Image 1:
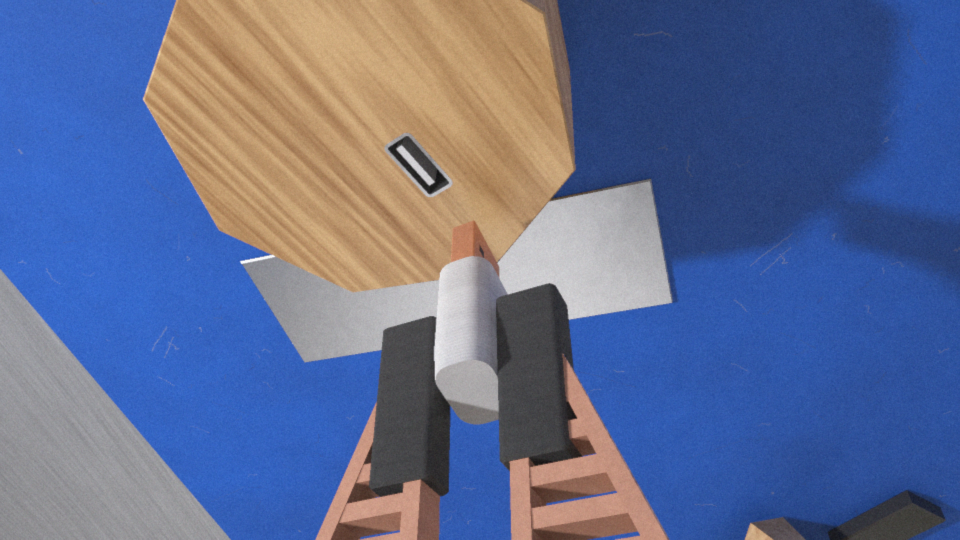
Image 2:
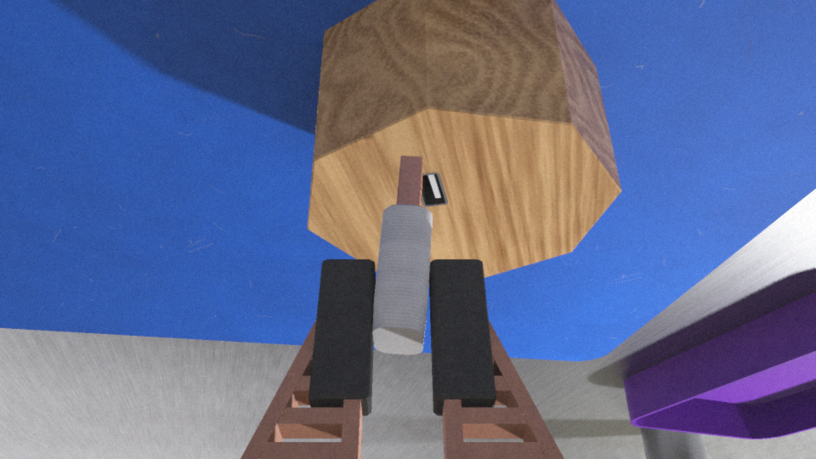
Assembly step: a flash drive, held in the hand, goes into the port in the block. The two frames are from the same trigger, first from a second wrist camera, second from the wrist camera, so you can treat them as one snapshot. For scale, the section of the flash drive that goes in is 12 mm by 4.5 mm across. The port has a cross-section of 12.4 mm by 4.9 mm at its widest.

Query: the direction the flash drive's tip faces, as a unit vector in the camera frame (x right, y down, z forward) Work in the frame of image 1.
[0.01, -0.62, 0.78]

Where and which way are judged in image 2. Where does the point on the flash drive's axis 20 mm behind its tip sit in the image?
(404, 258)

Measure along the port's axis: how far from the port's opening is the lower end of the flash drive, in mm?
7 mm

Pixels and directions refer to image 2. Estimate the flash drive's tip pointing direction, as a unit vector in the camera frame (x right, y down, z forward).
[0.07, -0.87, 0.49]

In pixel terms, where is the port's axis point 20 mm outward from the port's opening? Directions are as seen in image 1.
(403, 232)

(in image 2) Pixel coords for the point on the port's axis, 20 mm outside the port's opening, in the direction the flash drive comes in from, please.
(433, 266)

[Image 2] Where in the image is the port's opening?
(431, 190)

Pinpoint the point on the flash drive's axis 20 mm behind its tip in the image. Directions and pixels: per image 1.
(475, 318)

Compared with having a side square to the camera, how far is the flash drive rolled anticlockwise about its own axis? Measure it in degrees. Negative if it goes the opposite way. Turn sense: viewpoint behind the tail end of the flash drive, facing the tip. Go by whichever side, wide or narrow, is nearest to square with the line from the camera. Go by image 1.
+24.3

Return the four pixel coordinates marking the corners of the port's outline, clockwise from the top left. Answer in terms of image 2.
(415, 176), (436, 173), (445, 203), (425, 205)

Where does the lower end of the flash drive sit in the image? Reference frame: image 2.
(411, 172)

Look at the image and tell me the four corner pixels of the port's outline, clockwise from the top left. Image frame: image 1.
(386, 148), (407, 134), (450, 183), (429, 195)

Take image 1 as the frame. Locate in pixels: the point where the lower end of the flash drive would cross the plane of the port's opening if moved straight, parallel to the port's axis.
(478, 225)

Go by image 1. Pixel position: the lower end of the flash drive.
(476, 247)

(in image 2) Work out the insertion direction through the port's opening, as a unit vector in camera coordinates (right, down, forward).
[0.00, -0.86, 0.51]

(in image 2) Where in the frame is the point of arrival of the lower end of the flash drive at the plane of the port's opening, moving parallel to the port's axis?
(411, 146)

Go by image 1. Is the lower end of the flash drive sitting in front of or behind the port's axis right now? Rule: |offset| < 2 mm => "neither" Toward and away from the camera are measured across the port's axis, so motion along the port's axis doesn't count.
behind

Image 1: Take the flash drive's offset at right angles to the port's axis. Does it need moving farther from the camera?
No.

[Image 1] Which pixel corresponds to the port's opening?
(418, 165)

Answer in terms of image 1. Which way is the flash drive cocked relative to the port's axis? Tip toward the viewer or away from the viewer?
away

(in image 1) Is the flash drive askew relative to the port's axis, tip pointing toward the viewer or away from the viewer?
away

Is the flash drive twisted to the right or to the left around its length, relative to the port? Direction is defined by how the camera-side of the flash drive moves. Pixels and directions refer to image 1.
right

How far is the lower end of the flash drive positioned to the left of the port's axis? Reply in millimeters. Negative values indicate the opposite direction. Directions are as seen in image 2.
+4

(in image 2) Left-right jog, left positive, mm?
-4 mm
